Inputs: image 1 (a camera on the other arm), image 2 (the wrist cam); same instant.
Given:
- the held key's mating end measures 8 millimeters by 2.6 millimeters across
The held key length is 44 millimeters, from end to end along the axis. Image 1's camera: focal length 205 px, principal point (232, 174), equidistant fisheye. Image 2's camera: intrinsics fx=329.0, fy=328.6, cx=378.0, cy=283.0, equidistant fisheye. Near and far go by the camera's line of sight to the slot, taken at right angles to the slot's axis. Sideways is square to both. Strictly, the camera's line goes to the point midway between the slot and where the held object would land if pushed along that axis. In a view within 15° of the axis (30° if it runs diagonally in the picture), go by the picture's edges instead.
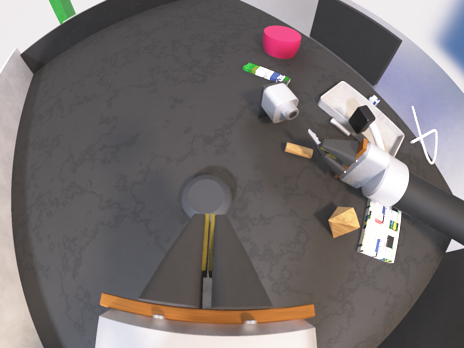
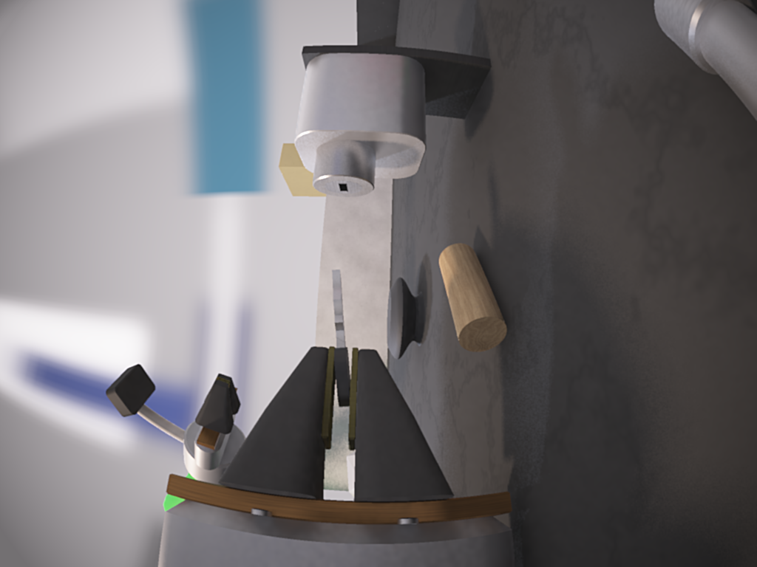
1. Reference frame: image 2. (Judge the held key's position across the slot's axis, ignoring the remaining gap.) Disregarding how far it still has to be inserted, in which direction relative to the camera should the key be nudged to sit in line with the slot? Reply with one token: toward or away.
away
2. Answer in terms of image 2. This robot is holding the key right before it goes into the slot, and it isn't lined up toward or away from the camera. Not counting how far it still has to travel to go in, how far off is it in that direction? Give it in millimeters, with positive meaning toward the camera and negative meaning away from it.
+6.8 mm
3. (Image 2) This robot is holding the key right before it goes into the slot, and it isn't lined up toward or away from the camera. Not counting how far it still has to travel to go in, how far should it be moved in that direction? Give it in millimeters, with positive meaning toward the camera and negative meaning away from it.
-6.8 mm
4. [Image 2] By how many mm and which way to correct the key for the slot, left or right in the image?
0.7 mm right
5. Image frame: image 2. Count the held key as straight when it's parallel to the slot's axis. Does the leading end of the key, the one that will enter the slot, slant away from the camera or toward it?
away
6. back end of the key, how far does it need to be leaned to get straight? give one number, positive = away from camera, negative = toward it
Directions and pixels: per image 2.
+8°
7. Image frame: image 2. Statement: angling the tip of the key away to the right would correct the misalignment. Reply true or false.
true
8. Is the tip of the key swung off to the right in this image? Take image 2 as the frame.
No.
